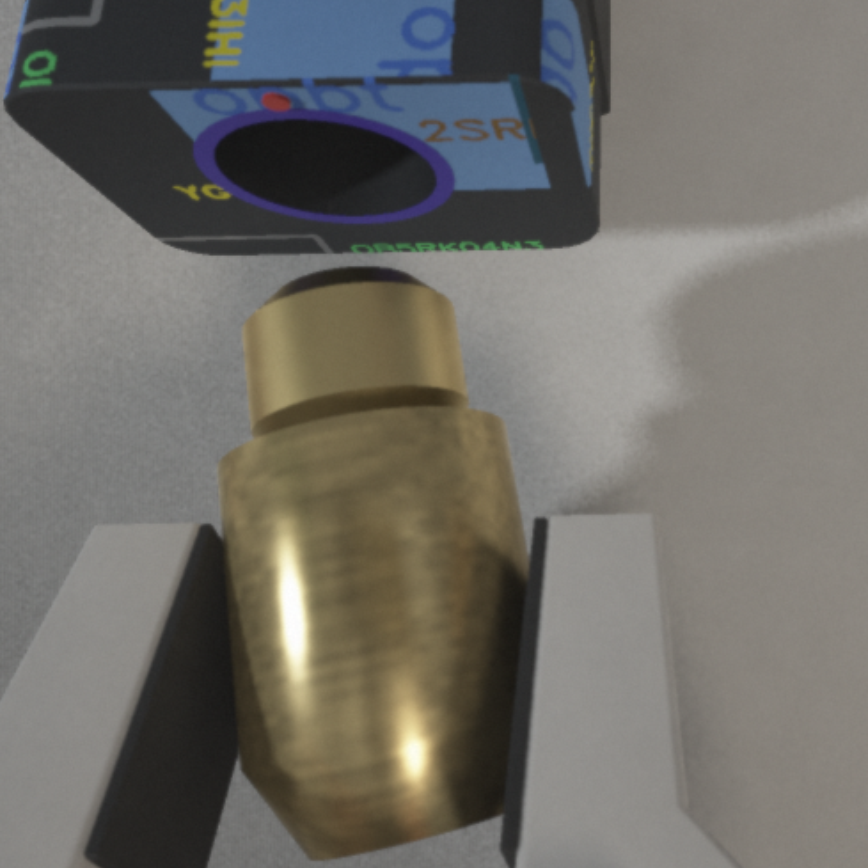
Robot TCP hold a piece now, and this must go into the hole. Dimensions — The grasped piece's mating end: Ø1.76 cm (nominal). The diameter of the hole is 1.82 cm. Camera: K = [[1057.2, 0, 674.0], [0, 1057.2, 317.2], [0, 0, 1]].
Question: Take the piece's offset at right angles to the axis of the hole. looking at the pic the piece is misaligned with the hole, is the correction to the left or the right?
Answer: to the left
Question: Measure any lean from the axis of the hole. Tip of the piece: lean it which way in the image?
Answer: Right
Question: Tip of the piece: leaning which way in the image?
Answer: Left
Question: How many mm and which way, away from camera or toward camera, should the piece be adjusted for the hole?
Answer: 4 mm toward the camera.
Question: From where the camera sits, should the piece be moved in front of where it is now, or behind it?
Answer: in front
